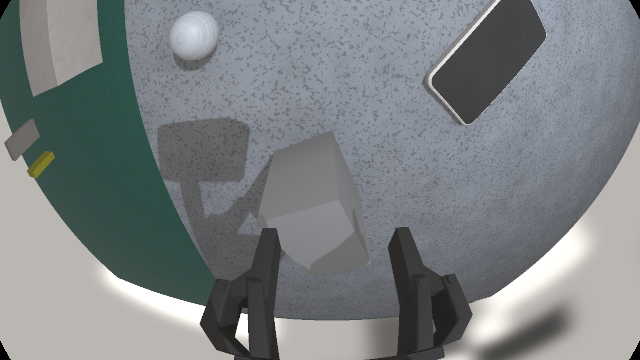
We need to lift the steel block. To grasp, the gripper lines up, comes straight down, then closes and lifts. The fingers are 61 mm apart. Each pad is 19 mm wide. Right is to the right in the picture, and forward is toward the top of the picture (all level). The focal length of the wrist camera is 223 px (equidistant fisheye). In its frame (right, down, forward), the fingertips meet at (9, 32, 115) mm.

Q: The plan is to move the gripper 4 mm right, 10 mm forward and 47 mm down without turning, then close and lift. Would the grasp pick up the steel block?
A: No

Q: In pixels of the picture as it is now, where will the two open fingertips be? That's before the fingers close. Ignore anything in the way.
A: (291, 168) and (384, 169)

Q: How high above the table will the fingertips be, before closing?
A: 56 mm

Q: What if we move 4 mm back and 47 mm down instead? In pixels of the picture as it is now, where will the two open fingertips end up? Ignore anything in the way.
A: (288, 185) and (375, 185)

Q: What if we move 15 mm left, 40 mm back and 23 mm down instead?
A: (270, 243) and (353, 243)
